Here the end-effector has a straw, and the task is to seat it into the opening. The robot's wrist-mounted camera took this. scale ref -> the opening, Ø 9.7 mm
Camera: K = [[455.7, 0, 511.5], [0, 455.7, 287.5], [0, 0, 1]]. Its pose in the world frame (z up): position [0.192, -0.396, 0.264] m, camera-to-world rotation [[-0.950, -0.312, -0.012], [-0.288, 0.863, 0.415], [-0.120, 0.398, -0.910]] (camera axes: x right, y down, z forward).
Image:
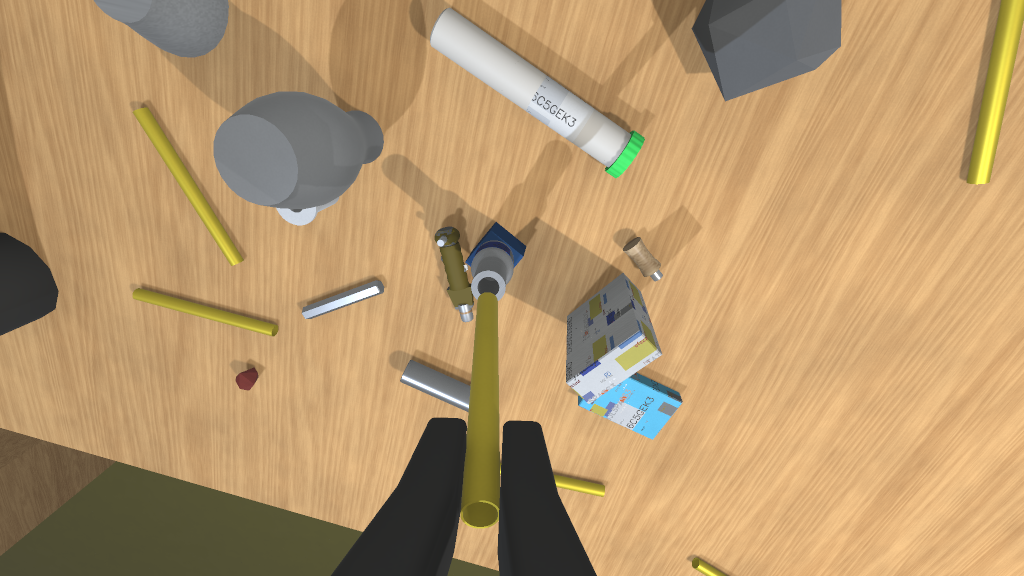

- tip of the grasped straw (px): (487,301)
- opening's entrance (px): (488,287)
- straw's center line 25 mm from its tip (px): (486,331)
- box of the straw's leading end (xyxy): [477, 292, 497, 310]
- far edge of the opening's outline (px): (486,297)
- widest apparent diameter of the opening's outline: 22 px
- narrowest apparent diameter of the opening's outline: 21 px
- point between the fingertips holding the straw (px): (484,453)
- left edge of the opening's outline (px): (477,285)
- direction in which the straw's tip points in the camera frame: [-0.03, -0.41, 0.91]
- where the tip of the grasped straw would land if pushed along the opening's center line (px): (489,290)
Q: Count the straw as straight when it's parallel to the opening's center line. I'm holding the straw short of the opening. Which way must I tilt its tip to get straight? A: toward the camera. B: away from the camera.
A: B
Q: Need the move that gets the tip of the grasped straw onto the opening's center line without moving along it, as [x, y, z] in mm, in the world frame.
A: [1.0, -1.0, -0.1]
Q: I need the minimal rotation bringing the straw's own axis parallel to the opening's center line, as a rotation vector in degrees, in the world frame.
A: [8, 5, 1]
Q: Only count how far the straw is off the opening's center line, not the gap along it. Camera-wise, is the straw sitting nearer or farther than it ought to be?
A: farther
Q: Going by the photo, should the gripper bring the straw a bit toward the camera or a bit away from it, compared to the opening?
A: A bit toward the camera, 1.1 mm.
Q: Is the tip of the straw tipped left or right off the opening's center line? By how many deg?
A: 4.1° left
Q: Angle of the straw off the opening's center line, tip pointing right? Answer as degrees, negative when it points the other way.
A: -4.1
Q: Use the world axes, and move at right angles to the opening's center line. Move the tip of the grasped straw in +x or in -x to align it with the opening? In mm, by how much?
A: 1.0 mm +x
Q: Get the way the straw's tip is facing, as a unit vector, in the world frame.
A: [0.15, 0.03, -0.99]
